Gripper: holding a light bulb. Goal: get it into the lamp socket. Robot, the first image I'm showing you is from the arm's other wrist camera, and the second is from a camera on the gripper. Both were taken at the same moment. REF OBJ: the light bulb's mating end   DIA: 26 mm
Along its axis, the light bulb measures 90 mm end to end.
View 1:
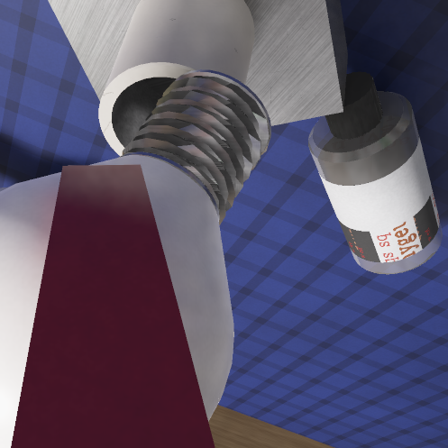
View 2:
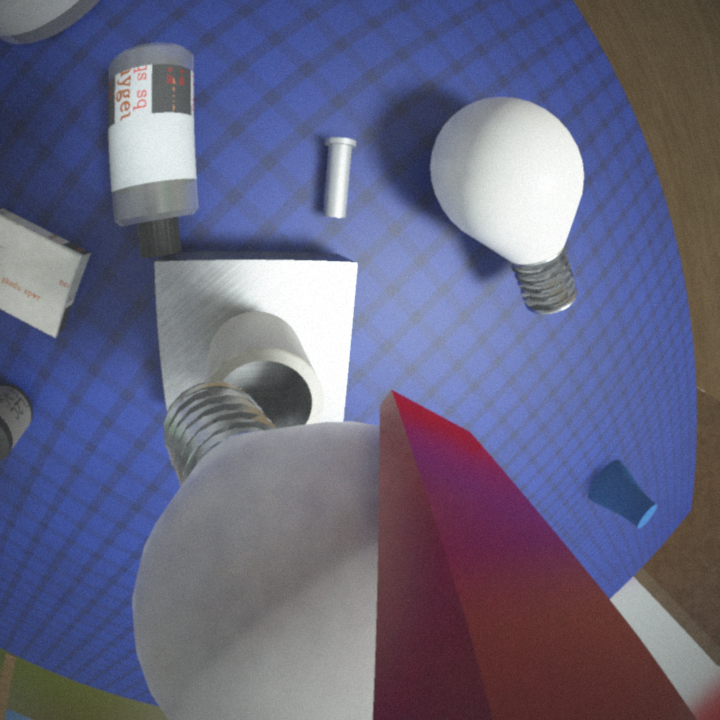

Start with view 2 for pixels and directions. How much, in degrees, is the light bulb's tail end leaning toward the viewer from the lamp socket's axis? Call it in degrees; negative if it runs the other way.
0
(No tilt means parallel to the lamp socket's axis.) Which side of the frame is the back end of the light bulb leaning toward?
Right
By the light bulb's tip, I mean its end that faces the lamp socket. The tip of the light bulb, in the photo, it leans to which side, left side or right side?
left
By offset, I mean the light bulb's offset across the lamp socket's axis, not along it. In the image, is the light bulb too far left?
Yes
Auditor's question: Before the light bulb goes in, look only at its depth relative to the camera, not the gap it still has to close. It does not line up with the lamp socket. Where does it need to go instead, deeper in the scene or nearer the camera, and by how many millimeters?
Nearer the camera, 2.4 mm
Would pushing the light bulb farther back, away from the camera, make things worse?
Yes
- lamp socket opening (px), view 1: (165, 125)
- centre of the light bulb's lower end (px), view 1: (218, 116)
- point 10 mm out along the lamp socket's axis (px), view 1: (156, 154)
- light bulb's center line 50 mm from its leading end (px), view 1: (101, 292)
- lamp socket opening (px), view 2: (263, 406)
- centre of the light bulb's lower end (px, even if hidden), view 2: (209, 424)
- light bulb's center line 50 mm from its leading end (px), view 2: (305, 570)
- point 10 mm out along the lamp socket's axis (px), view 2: (267, 426)
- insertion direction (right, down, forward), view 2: [-0.29, -0.38, 0.88]
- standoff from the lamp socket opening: 3.9 mm
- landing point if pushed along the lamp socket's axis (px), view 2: (210, 416)
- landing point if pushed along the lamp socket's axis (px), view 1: (221, 104)
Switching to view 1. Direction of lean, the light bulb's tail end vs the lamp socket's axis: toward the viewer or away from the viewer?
away
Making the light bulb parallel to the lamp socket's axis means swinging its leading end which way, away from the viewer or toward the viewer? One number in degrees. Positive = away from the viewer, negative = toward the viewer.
9
